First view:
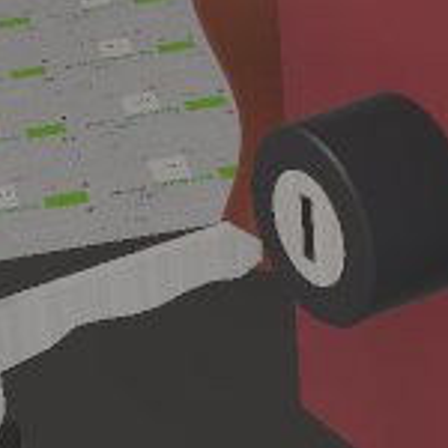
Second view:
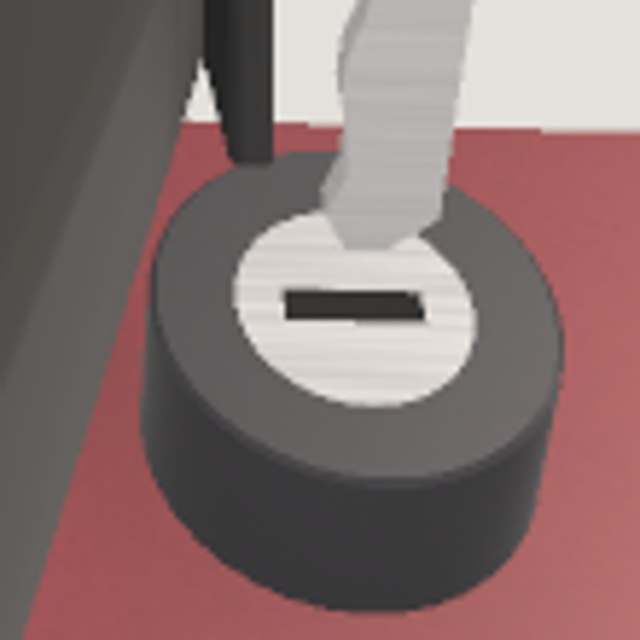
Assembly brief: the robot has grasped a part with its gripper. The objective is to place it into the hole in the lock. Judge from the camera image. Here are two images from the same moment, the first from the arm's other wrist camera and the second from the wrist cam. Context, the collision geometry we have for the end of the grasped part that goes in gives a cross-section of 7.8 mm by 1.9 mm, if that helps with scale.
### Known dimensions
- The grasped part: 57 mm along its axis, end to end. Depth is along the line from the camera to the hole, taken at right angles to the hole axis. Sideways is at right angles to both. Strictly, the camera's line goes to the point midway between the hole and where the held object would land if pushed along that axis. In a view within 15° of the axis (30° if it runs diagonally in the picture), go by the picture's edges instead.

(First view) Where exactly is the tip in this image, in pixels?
[257, 246]
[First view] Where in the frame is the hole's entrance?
[307, 228]
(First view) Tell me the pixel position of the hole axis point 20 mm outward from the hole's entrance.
[151, 284]
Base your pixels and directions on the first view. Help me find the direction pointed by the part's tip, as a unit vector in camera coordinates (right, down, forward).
[0.92, -0.32, 0.22]
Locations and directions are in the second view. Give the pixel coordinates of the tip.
[362, 237]
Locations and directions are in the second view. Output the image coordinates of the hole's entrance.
[353, 306]
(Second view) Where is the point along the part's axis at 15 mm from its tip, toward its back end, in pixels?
[385, 65]
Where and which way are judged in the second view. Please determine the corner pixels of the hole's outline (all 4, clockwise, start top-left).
[281, 288], [420, 292], [426, 324], [285, 319]
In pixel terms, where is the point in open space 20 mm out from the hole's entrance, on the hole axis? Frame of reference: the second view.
[382, 85]
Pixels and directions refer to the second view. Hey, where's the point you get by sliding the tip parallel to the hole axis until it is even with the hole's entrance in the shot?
[353, 307]
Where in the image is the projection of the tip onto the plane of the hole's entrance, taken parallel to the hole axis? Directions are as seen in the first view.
[308, 228]
